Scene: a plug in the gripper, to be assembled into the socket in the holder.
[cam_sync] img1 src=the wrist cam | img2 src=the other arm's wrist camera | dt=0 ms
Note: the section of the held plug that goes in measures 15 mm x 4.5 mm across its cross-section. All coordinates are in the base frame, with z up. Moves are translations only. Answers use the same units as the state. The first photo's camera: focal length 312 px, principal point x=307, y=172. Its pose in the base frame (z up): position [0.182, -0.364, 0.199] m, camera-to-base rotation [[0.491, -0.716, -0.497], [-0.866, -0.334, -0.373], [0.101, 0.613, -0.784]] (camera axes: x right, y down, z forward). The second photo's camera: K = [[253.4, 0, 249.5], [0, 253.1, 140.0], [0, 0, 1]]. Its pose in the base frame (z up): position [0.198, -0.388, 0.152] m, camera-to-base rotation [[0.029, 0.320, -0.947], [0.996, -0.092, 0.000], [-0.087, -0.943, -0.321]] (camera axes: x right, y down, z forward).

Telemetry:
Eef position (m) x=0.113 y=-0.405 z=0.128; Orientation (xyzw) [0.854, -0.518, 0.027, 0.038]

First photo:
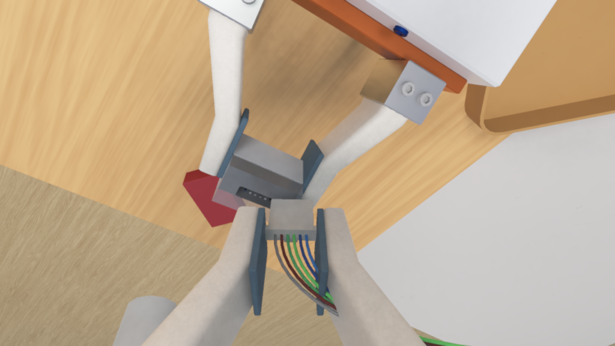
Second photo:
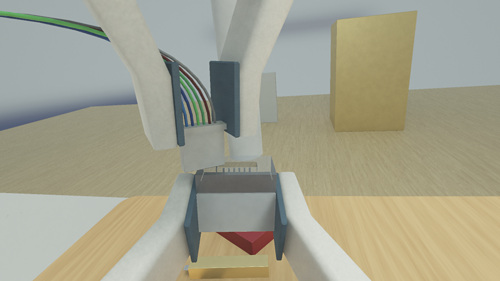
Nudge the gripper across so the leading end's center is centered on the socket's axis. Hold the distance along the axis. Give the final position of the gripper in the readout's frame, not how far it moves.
x=0.108 y=-0.393 z=0.127
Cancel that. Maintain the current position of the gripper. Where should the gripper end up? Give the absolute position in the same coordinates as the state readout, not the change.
x=0.113 y=-0.405 z=0.128
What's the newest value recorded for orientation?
[0.854, -0.518, 0.027, 0.038]
